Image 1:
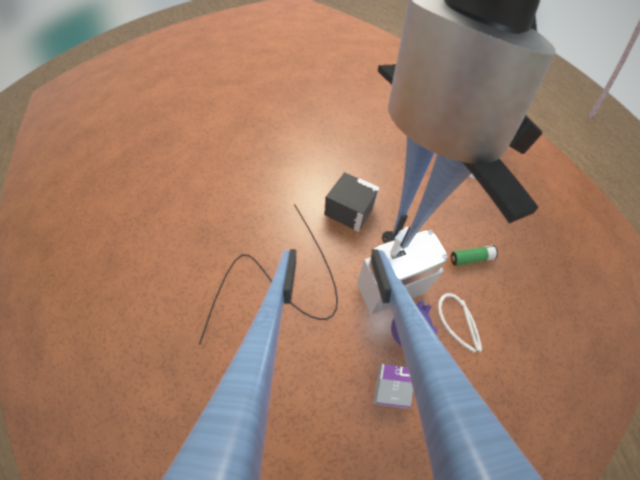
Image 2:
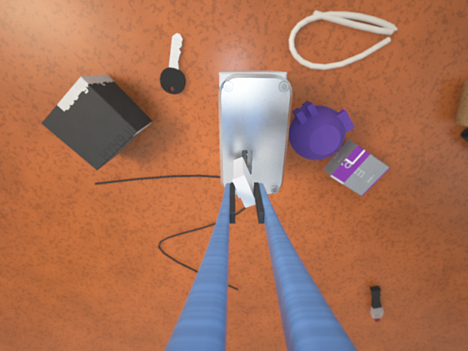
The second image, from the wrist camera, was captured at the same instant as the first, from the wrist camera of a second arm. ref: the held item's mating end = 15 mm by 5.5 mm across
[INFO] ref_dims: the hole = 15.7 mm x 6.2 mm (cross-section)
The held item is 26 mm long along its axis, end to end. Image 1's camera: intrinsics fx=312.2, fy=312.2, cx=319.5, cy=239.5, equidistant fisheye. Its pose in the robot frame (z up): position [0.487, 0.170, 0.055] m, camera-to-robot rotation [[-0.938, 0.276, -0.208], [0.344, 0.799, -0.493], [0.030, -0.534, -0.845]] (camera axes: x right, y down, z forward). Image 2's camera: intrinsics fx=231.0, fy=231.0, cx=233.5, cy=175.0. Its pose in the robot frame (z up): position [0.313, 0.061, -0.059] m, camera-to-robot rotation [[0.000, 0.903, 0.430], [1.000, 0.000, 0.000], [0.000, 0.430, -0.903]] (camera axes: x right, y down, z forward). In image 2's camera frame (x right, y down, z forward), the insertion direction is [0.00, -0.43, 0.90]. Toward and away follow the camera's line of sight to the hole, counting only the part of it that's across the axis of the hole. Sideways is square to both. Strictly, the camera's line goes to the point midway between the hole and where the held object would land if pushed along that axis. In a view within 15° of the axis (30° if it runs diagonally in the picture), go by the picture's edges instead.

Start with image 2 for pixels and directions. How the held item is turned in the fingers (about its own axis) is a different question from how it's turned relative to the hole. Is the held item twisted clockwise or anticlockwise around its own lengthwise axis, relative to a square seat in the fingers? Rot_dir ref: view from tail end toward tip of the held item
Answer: anticlockwise

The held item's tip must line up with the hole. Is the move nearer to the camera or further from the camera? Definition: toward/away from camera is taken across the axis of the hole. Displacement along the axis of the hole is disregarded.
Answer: nearer

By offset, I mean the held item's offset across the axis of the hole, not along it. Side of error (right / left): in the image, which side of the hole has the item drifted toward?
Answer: Left

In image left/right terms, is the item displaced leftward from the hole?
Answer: Yes

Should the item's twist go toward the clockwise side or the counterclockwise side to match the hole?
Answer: clockwise

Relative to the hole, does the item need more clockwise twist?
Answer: Yes.
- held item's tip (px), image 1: [396, 249]
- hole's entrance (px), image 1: [398, 254]
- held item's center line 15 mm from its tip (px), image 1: [400, 241]
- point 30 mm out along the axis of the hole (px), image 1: [407, 236]
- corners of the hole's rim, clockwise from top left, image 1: [389, 254], [404, 249], [407, 254], [392, 259]
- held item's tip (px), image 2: [242, 169]
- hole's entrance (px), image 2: [247, 162]
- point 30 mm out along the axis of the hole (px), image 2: [250, 186]
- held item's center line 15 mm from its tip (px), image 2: [243, 181]
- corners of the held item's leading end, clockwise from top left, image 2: [233, 160], [242, 156], [252, 178], [243, 182]
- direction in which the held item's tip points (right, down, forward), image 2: [0.00, -0.43, 0.90]
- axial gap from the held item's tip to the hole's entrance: 5 mm
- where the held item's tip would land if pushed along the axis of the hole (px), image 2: [242, 166]
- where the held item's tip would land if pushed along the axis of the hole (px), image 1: [395, 252]

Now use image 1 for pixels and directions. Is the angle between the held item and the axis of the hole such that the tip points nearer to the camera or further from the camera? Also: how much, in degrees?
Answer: 0.0°
